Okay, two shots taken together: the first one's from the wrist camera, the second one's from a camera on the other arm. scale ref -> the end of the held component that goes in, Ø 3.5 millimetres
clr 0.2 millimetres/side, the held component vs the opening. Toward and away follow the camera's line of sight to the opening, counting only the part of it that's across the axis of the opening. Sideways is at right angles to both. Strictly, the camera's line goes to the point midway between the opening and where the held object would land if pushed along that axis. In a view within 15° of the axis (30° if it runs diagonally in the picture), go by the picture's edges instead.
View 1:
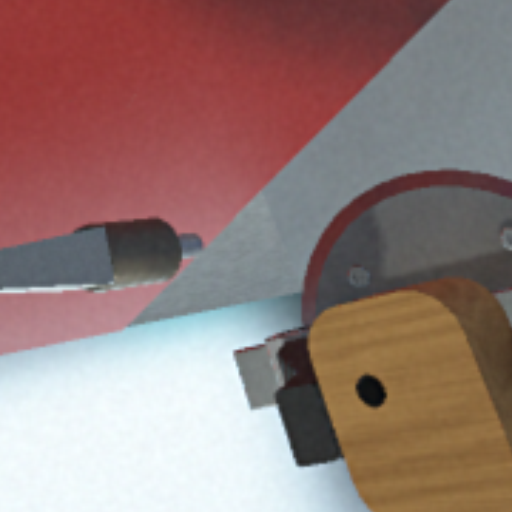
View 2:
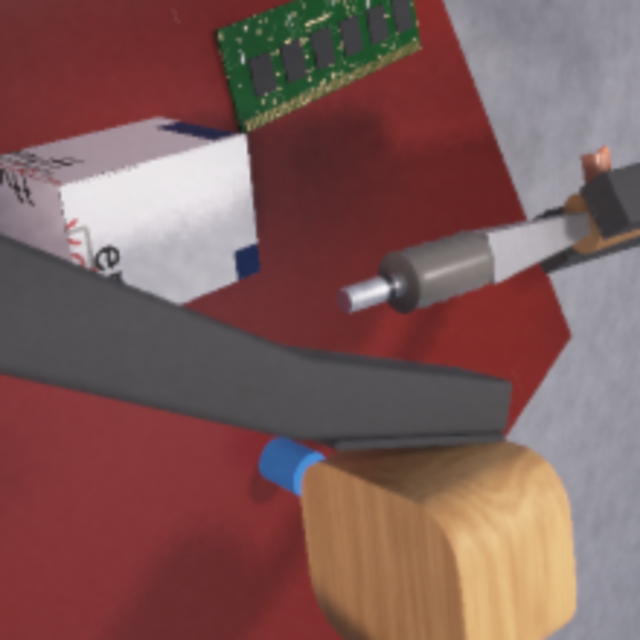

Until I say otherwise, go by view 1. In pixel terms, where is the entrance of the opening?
(370, 391)

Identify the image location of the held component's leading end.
(193, 244)

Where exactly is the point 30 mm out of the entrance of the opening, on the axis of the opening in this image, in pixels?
(253, 444)

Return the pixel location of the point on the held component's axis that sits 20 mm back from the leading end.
(110, 255)

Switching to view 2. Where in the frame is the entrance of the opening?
(467, 480)

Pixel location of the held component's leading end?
(343, 300)

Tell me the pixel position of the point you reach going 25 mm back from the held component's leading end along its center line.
(475, 258)

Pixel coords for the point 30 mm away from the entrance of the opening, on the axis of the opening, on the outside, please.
(623, 401)

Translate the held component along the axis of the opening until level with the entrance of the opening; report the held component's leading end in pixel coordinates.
(333, 304)

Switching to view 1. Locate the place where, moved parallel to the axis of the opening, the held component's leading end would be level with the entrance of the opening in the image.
(200, 243)

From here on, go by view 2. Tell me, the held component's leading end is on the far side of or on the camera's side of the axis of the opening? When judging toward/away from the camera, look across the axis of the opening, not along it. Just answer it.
far side

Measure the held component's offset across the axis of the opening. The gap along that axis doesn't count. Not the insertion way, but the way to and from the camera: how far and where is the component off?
13.7 mm too far from the camera

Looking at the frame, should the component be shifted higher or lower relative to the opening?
Lower

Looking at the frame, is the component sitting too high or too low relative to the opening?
Too high

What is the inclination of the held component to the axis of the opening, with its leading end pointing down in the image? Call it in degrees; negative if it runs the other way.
1

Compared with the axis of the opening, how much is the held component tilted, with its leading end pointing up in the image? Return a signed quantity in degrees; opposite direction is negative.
-1

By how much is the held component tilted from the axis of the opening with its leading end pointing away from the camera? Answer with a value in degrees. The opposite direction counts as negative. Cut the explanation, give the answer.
-1
